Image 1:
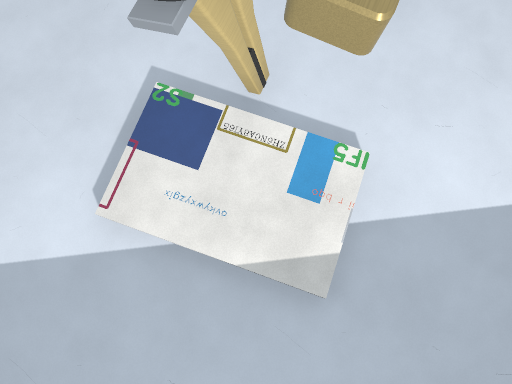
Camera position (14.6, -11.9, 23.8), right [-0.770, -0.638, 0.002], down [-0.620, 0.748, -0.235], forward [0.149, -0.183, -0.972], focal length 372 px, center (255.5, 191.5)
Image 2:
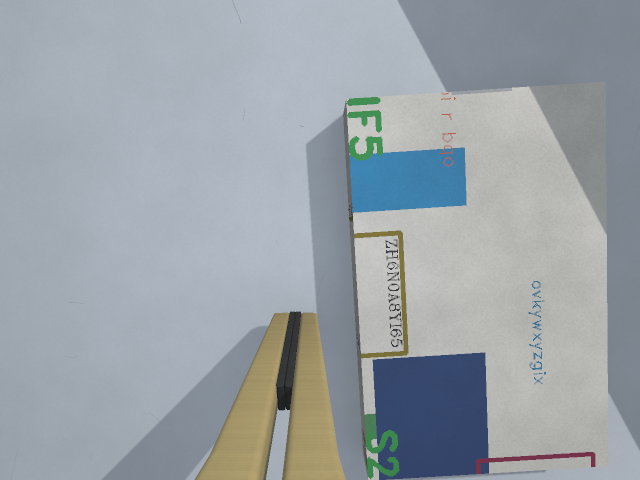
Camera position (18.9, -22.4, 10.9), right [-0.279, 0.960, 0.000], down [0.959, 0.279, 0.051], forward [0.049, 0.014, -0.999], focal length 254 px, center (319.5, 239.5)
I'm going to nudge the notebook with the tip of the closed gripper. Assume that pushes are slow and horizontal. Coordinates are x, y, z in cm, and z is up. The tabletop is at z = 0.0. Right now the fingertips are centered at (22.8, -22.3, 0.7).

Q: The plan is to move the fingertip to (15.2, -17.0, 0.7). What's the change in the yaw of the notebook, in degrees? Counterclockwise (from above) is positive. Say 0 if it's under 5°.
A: -33
